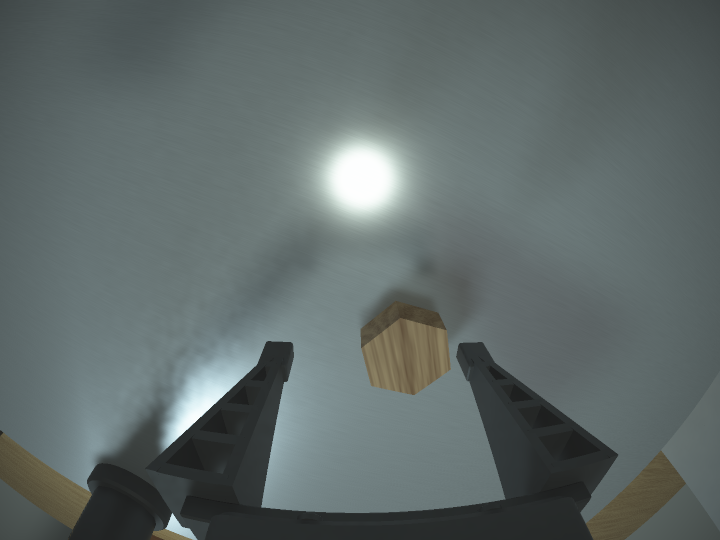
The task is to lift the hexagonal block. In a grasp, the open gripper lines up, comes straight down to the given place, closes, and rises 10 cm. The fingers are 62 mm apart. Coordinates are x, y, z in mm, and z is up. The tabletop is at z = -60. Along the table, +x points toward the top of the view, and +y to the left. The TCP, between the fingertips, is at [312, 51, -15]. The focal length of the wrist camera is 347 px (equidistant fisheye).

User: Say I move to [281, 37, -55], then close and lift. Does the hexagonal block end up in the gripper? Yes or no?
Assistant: Yes

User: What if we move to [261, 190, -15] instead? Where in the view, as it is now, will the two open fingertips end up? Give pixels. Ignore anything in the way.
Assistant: [75, 406] and [159, 427]
